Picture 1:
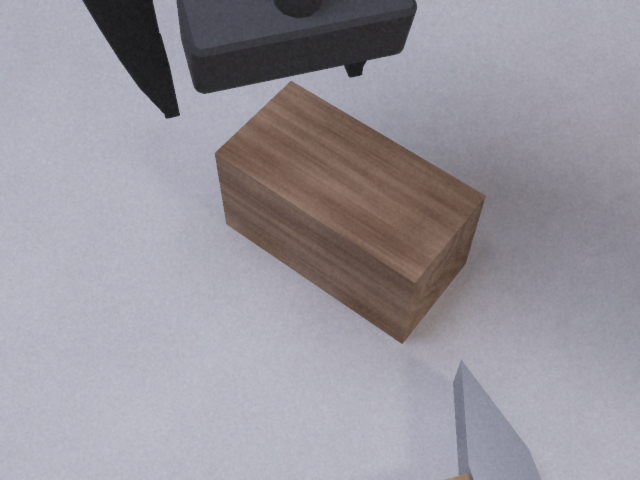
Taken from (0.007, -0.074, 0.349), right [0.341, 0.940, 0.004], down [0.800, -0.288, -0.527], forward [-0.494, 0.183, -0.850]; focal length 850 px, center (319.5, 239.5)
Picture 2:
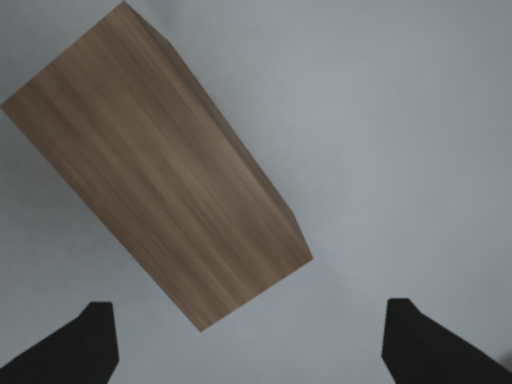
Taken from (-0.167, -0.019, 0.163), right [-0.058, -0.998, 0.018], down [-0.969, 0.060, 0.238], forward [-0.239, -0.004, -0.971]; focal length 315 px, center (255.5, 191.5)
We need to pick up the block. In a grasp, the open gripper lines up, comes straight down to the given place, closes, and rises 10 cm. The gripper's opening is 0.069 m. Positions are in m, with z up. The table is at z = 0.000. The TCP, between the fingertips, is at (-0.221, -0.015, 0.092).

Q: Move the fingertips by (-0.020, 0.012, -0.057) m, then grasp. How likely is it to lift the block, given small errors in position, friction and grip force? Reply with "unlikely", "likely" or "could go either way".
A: unlikely

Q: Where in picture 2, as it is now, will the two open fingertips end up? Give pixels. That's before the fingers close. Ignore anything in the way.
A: (148, 287) and (302, 285)

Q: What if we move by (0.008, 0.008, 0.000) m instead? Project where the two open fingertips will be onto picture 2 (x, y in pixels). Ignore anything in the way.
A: (79, 305) and (353, 302)

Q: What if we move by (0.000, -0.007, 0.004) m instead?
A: (139, 339) and (417, 335)
